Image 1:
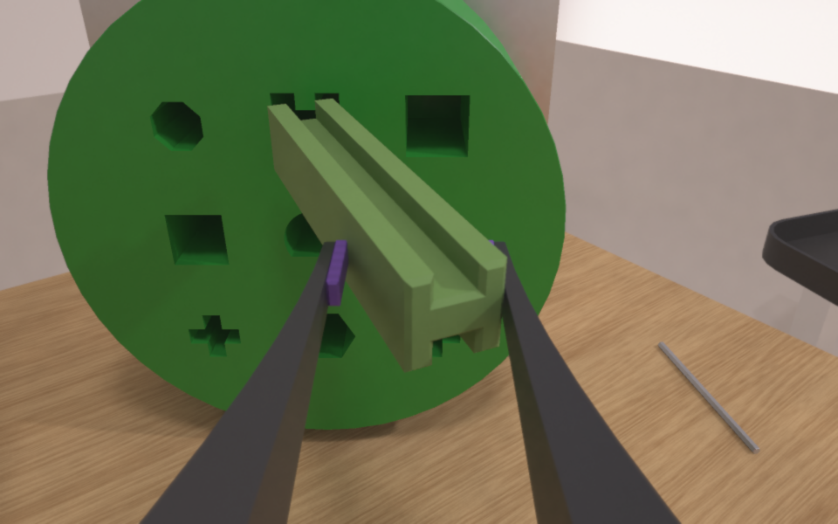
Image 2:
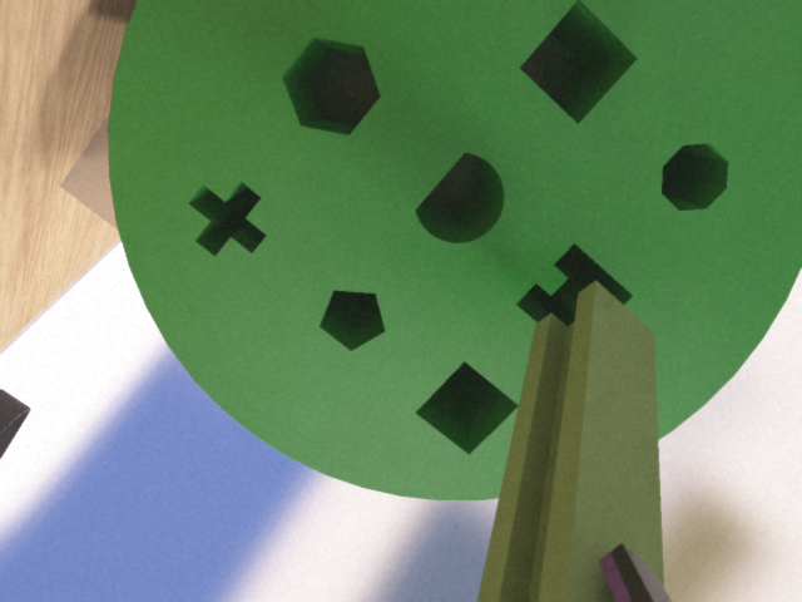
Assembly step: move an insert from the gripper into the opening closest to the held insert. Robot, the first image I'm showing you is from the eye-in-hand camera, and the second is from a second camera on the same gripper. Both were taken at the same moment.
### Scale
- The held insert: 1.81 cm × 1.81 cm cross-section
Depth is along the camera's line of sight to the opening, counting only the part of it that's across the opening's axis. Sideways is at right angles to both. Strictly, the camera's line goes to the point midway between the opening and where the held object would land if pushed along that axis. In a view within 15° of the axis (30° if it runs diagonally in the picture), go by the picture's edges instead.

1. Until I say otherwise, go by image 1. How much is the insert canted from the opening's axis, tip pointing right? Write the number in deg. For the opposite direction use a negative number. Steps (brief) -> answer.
Tip at x=302, y=133
50 mm back along its center line: x=361, y=204
If it were straight, that would be at x=265, y=204
The difference has a component of 85.4 px right
At about 4.69 px/mm, that's 85.4 / 4.69 = 18.2 mm
Its back end leans asin(18.2 / 50) = 21° that way, so its tip points left
Final answer: -21

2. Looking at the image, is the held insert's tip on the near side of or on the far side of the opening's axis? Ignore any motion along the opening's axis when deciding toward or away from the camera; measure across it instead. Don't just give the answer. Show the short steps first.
Image 1: tip at x=302, y=133, opening at x=307, y=126
Image 2: tip at x=593, y=326, opening at x=574, y=300
Let g be the gap along the axis, d the offset away from image 1's camera, and s the offset to the right in image 1
s ≈ -0.4 mm
In image 1 it looks 2.2 mm out along the axis: 0.33 g + 0.94 d = 2.2
In image 2 it looks 7.2 mm out along the axis: 0.39 g - 0.85 d - 0.35 s = 7.2
Solving: g = 13.1 mm, d = -2.3 mm
Final answer: Near side

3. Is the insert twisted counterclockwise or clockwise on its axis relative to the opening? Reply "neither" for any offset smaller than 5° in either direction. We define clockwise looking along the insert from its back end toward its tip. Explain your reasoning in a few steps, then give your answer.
Across its tip, its midline runs from x=273, y=137 to x=330, y=129
Matched to the opening, that would run from x=273, y=137 to x=330, y=129
So it's rolled about 0°
Final answer: neither
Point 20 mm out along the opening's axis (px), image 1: x=296, y=148
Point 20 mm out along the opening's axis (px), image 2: x=598, y=328
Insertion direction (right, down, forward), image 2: [0.00, -0.30, 0.95]
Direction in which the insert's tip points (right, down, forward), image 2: [0.29, -0.55, 0.79]
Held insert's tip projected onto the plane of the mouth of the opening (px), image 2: x=578, y=307
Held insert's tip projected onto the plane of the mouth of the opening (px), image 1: x=309, y=119
